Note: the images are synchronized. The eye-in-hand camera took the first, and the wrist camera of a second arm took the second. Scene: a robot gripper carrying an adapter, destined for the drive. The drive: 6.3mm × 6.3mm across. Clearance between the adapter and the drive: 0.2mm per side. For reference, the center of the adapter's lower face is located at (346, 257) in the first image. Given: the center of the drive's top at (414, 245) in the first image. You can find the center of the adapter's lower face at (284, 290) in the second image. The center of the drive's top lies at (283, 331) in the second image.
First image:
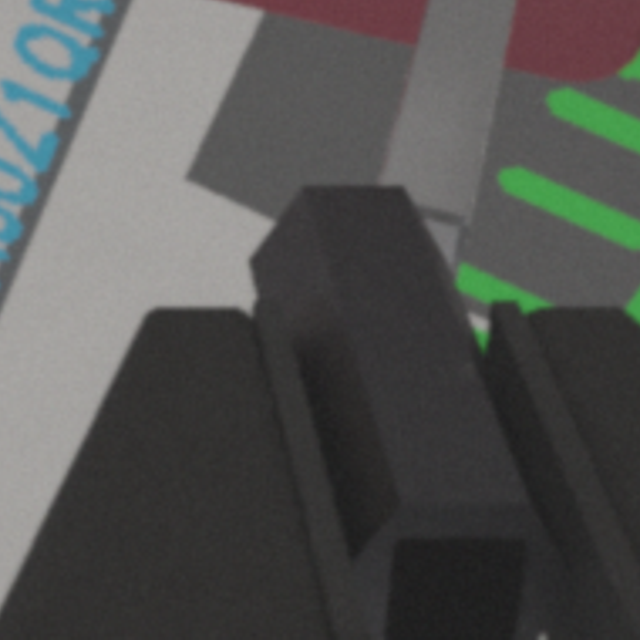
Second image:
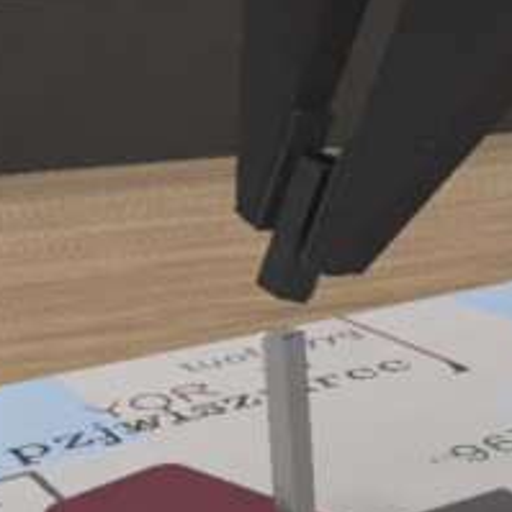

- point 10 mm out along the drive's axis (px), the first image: (388, 353)
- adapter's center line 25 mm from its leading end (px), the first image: (438, 540)
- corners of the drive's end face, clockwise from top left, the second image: (264, 332), (284, 326), (302, 330), (283, 336)
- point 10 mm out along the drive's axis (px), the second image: (280, 282)
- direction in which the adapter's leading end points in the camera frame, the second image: [-0.35, 0.87, 0.34]
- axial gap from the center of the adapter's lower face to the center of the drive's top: 7.0 mm
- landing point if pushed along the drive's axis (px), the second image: (286, 323)
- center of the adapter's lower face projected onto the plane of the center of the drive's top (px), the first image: (366, 185)

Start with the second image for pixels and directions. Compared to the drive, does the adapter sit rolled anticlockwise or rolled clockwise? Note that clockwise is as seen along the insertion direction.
anticlockwise

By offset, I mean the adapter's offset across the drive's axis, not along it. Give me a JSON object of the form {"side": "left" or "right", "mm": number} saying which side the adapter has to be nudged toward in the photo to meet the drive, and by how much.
{"side": "left", "mm": 0.6}

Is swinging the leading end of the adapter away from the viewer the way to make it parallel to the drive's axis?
no

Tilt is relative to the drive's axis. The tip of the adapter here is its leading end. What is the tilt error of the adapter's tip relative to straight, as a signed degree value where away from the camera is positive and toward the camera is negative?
+8°

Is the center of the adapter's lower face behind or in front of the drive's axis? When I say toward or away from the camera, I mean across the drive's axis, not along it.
behind

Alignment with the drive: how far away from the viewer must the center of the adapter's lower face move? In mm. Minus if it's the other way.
-5.6

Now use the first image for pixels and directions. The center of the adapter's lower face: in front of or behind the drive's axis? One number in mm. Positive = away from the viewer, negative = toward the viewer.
-4.0

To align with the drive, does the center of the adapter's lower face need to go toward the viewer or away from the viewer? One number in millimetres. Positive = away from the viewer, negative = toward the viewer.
4.0

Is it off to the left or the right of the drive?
left

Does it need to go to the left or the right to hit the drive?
right
